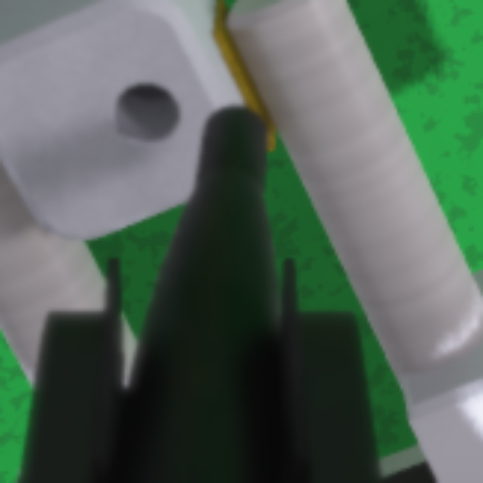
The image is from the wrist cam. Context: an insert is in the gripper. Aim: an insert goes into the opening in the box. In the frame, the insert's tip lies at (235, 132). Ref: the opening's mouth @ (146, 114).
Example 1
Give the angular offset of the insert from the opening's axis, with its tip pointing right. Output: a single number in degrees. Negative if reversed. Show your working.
Tip at (235, 132)
30 mm back along its center line: (212, 332)
If it were straight, that would be at (244, 327)
The difference has a component of 32.0 px left
At about 13.53 px/mm, that's 32.0 / 13.53 = 2.4 mm
Its tail end leans asin(2.4 / 30) = 5° that way, so its tip points right
=> +5

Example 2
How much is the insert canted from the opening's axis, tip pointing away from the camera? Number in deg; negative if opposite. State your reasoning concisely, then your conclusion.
Tip at (235, 132)
30 mm back along its center line: (212, 332)
If it were straight, that would be at (244, 327)
The difference has a component of 7.0 px away from the camera
At about 11.5 px/mm, that's 7.0 / 11.5 = 0.6 mm
Its tail end leans asin(0.6 / 30) = 1° that way, so its tip points toward the camera
=> -1

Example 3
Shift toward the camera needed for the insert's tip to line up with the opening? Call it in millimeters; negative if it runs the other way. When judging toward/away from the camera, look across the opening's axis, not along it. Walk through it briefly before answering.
Tip at (235, 132), opening at (146, 114)
Gap along the axis ≈ 6.7 mm
Pushed straight in, it lands at (234, 101)
Its miss has a component of 15.1 px toward the camera
Scale that way ≈ 9.01 px/mm
Offset = 15.1 / 9.01 = 1.7 mm
=> -1.7

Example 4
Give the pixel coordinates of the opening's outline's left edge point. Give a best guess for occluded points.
(113, 113)

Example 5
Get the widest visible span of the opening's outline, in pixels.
65 px

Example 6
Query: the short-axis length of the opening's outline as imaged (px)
58 px

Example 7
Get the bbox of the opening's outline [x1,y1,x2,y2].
[113, 85, 178, 143]

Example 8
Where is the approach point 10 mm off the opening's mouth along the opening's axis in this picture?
(141, 164)

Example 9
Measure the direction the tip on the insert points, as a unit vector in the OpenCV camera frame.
[0.07, -0.33, 0.94]
